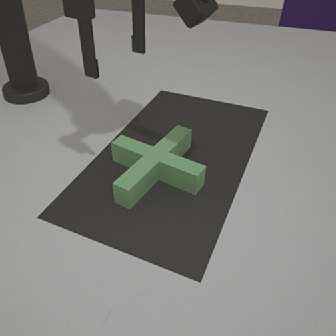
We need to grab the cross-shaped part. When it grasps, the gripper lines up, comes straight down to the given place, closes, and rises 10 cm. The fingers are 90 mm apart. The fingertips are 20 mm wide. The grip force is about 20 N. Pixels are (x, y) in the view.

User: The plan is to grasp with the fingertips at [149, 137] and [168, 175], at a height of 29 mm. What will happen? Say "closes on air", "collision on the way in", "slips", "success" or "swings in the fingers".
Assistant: success
